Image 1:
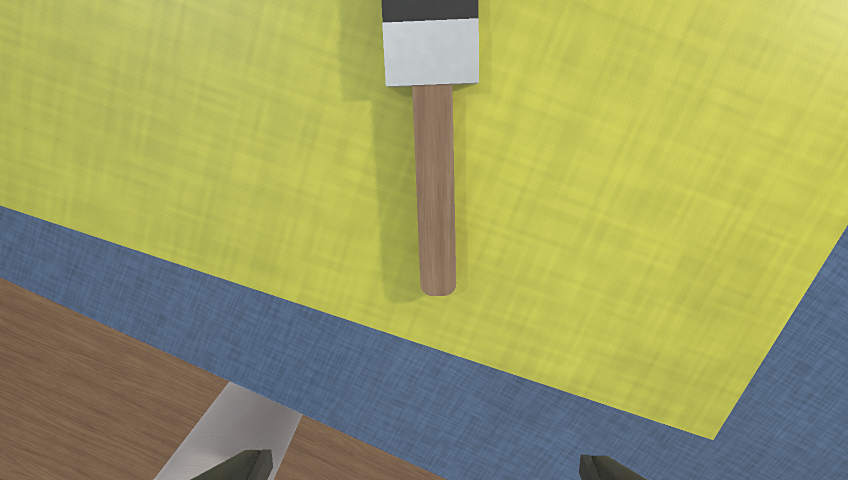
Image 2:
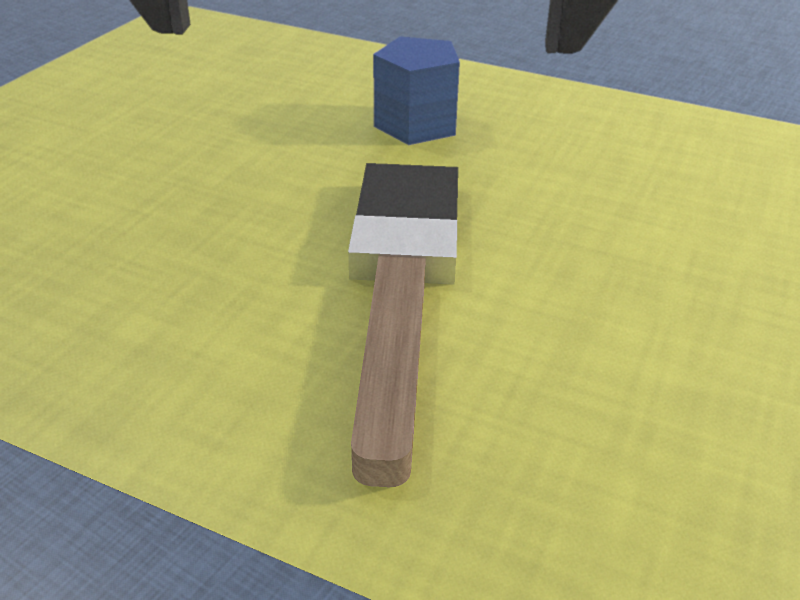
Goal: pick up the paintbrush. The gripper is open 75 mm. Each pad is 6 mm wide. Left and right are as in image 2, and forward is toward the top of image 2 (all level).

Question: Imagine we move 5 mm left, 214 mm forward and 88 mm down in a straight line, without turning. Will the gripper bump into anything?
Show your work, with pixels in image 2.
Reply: Path of the gripper's tip: [363, 39] to [371, 47]
Height above the table: 134 mm to 46 mm
Nothing is in the way.
Answer: No
